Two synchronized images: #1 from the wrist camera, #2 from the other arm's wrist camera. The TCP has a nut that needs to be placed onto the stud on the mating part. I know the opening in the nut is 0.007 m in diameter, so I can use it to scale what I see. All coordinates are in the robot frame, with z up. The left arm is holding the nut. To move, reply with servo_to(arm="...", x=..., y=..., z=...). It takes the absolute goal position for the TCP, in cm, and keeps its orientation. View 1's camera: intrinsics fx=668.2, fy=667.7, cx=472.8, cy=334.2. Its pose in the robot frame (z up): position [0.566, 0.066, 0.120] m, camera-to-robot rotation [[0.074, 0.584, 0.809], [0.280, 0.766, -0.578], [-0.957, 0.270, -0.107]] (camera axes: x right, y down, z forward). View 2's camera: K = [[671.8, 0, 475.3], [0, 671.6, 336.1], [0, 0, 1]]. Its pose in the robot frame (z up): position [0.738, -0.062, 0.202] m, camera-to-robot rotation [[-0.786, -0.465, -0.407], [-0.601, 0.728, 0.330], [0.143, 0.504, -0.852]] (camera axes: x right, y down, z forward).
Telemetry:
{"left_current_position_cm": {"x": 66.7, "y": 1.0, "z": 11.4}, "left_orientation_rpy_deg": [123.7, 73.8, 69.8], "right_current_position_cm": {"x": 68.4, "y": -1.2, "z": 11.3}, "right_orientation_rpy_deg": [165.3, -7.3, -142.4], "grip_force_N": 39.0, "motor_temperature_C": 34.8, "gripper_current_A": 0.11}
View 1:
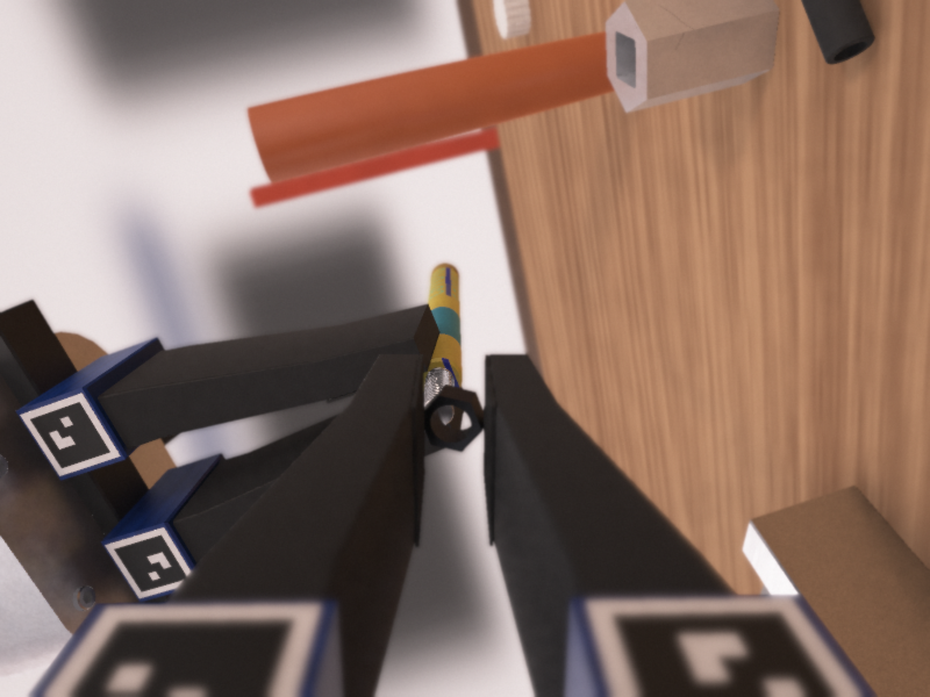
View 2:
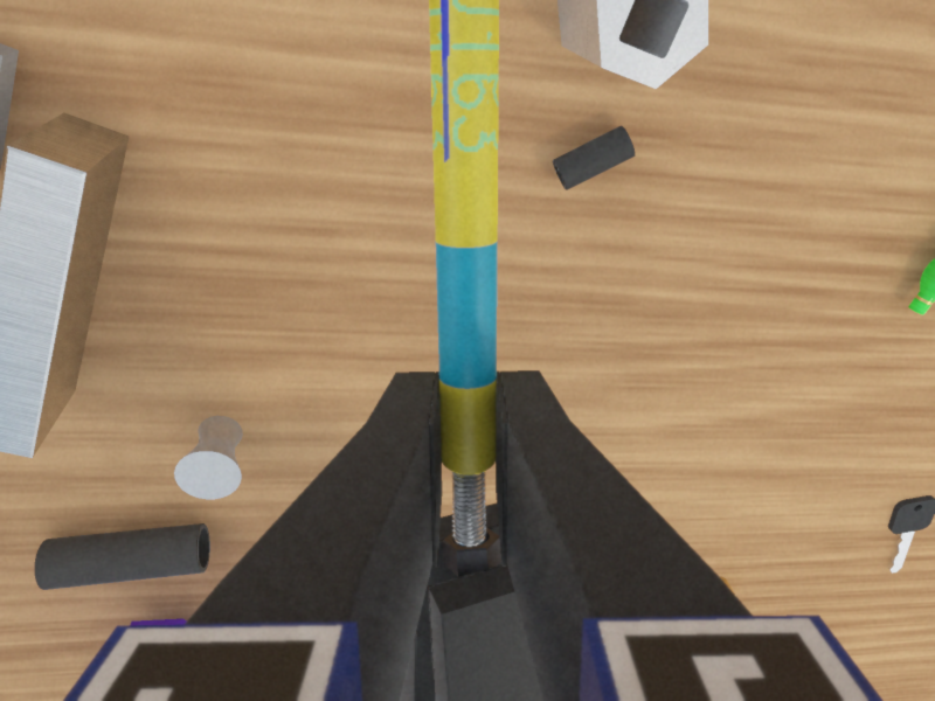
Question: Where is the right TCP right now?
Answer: {"x": 68.4, "y": -1.2, "z": 11.3}
